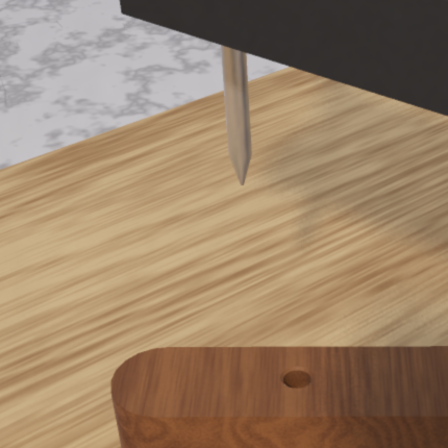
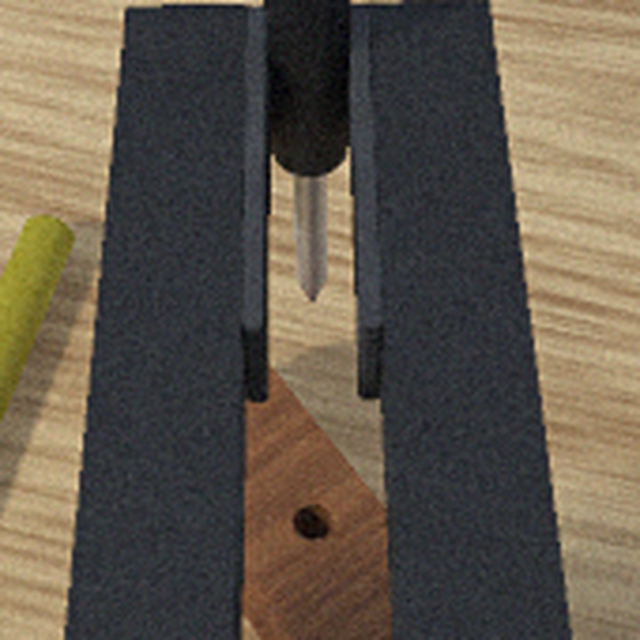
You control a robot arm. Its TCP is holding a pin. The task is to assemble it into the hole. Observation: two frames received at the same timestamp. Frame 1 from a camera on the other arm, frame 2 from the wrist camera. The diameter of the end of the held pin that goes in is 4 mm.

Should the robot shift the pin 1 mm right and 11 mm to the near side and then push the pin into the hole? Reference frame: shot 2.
Yes. It's already straight, so go ahead.
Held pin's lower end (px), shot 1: [242, 184]
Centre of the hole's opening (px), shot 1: [297, 377]
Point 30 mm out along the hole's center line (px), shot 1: [293, 249]
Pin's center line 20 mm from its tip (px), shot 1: [235, 77]
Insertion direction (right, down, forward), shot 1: [0.00, 0.75, 0.66]
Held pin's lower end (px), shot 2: [312, 301]
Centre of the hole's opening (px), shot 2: [313, 520]
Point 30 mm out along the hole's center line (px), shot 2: [315, 414]
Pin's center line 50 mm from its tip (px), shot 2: [308, 29]
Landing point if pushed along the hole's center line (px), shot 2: [310, 452]
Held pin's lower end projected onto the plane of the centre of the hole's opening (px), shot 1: [253, 358]
